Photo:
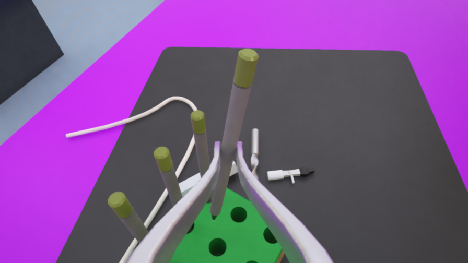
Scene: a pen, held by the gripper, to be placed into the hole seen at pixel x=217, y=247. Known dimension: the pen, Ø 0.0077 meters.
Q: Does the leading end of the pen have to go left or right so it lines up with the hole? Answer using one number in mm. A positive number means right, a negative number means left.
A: 1.0

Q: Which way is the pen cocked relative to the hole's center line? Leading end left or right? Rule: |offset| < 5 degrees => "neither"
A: Left

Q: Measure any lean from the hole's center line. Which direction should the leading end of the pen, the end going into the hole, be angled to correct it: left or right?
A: right

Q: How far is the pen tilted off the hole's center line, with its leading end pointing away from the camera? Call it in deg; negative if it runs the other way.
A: -3

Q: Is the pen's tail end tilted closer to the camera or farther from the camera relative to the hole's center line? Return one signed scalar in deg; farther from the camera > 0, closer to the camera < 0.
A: 3

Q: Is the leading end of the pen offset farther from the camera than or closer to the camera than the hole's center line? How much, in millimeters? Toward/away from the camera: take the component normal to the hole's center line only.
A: 14.5 mm farther

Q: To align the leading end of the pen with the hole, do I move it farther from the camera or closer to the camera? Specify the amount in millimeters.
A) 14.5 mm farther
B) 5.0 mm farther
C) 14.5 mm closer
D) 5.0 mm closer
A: C

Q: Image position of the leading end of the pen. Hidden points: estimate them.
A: [213, 221]

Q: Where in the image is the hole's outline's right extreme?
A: [226, 245]

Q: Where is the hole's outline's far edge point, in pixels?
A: [216, 238]

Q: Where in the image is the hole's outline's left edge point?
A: [208, 248]

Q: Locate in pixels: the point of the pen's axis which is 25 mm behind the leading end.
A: [216, 205]

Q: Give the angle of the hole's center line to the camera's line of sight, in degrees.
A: 17

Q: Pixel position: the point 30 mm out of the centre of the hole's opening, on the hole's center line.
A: [216, 233]

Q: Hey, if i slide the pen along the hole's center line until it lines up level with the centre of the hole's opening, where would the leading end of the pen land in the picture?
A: [214, 228]
